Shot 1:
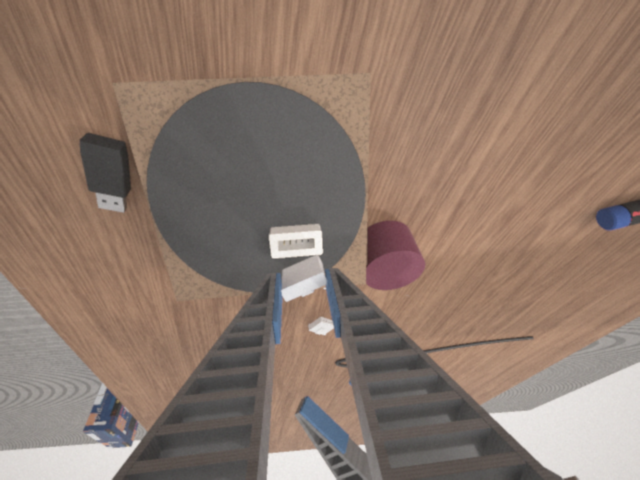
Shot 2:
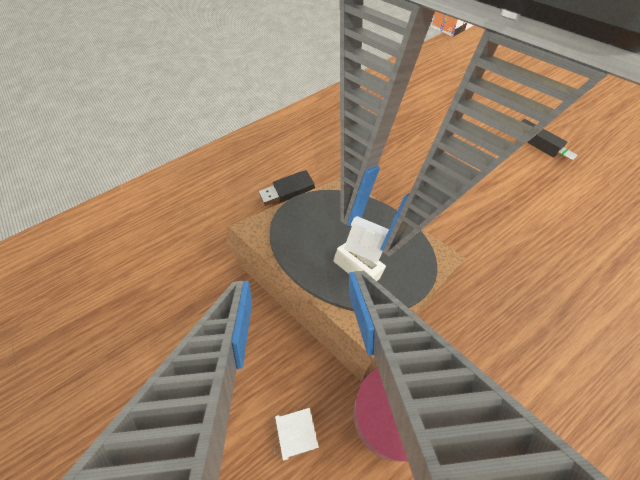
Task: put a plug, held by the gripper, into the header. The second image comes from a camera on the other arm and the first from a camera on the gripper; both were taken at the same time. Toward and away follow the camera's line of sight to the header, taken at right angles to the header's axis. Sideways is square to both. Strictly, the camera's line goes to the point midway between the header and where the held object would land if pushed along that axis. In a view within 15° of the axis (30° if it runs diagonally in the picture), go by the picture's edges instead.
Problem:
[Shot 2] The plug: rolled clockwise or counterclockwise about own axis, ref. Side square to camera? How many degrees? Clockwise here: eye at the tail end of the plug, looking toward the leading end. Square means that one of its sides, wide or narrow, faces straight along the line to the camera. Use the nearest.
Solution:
1° clockwise

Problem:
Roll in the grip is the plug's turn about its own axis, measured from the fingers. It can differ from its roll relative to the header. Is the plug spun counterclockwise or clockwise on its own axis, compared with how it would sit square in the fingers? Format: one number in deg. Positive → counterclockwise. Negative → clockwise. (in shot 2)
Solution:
21

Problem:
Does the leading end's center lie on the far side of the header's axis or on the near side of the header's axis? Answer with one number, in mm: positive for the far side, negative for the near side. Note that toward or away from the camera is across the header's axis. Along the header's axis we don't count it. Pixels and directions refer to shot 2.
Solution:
-7.6

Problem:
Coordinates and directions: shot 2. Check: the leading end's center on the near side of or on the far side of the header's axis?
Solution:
near side

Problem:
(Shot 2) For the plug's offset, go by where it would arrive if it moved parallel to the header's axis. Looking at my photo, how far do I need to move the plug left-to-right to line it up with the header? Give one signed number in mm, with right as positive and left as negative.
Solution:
+0.8 mm

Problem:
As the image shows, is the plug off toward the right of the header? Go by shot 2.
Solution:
No

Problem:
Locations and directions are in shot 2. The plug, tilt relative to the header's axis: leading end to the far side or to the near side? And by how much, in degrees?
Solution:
0°

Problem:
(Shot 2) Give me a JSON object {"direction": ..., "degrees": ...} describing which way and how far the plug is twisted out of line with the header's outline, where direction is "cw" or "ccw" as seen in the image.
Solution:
{"direction": "ccw", "degrees": 21}

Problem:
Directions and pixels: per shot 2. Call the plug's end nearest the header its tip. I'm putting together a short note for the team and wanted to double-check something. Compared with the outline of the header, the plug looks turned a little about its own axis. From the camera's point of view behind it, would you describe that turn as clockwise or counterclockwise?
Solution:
Counterclockwise
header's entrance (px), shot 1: (296, 244)
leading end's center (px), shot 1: (302, 266)
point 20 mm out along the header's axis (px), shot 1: (297, 263)
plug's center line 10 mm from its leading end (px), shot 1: (303, 277)
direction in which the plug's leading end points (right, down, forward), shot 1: [-0.09, -0.40, 0.91]
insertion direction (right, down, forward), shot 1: [-0.09, -0.40, 0.91]
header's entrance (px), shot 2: (361, 257)
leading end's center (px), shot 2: (361, 253)
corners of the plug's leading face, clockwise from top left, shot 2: (346, 243), (379, 256), (377, 263), (343, 249)
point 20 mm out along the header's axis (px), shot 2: (373, 229)
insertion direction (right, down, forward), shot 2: [-0.22, 0.73, 0.65]
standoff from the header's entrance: 9.3 mm
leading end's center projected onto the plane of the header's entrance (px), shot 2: (356, 265)
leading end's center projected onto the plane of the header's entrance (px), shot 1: (301, 257)
